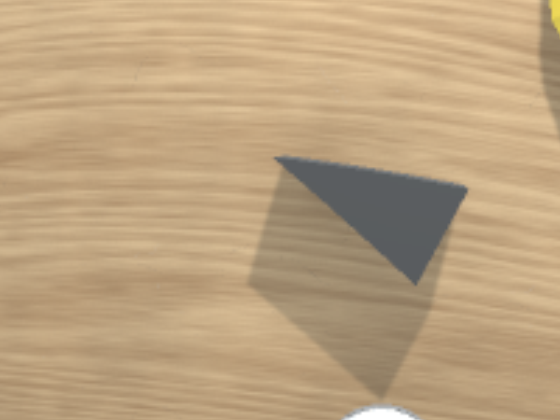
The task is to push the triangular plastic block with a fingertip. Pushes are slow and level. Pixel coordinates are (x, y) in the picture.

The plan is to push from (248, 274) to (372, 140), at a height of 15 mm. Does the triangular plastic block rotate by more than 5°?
Yes
